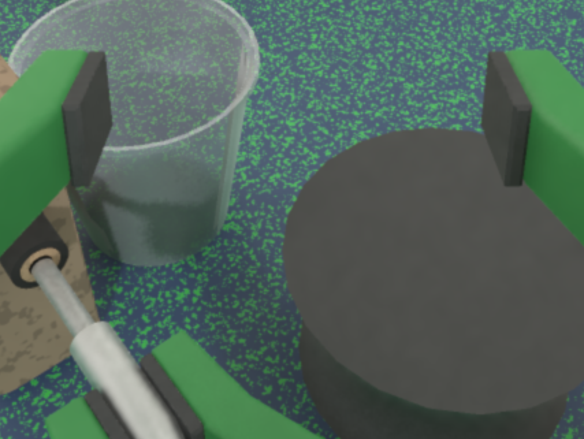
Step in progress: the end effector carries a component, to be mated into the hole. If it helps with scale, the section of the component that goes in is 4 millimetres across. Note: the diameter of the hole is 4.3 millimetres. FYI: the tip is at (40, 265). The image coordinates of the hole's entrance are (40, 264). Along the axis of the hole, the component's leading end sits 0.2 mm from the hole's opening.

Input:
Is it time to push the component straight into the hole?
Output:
Yes. It's lined up and straight, so slide it straight in.
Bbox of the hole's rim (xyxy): [28, 254, 52, 274]
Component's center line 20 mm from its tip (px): (96, 348)
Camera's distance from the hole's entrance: 16.2 cm
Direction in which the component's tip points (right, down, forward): [-0.62, -0.52, 0.59]
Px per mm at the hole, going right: 6.2
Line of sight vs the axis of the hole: 52.7°
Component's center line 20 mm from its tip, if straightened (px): (96, 348)
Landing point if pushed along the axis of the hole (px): (40, 264)
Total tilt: 0.1°
